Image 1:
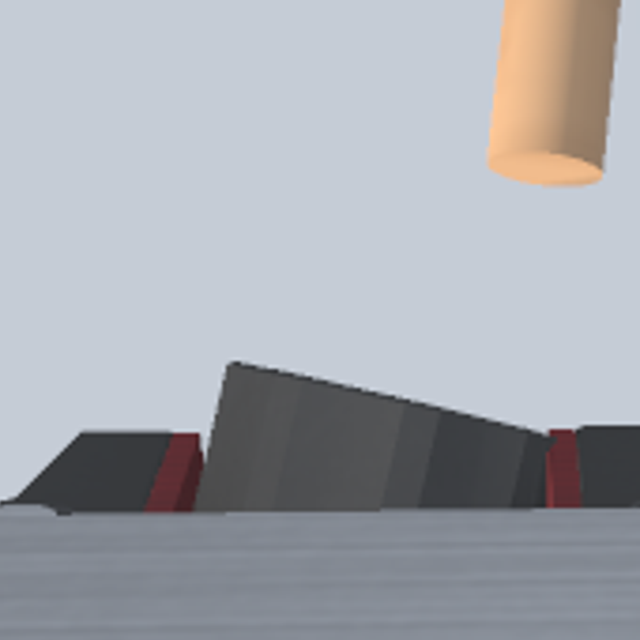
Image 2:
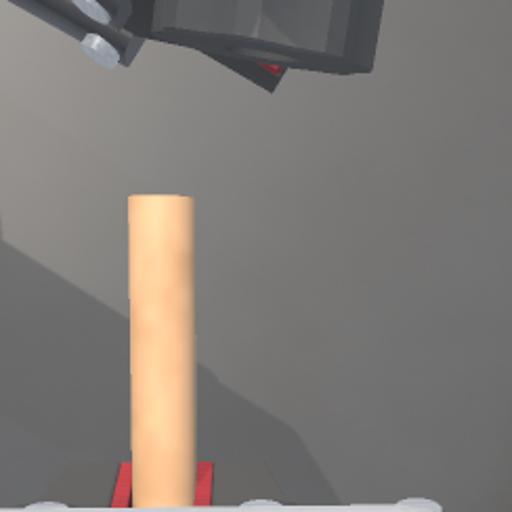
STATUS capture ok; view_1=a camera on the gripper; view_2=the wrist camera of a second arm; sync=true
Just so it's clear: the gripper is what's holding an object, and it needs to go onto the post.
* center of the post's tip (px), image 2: [161, 198]
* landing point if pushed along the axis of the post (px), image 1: [420, 199]
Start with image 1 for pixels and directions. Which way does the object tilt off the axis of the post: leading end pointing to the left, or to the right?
right
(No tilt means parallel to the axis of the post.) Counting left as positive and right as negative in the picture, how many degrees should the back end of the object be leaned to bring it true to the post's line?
-7°
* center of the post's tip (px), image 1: [544, 169]
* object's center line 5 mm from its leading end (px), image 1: [379, 479]
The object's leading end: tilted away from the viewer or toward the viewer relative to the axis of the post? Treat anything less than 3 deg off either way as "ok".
toward
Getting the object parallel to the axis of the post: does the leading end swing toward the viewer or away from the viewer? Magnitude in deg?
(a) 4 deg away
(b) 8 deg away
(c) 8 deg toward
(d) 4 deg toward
b
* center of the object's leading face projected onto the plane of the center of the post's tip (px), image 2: [261, 193]
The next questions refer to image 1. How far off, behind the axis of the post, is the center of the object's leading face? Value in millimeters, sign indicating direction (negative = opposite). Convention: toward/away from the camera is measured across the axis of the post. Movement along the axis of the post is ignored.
10
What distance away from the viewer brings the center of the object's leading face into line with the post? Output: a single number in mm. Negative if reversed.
-10
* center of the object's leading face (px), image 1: [398, 400]
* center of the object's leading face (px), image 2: [261, 54]
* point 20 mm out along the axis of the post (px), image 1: [508, 512]
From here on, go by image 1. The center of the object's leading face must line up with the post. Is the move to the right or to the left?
right
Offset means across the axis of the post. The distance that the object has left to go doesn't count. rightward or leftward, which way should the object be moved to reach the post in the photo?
rightward
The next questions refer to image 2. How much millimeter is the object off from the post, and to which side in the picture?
10 mm to the right
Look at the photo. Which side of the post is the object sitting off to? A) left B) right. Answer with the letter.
B
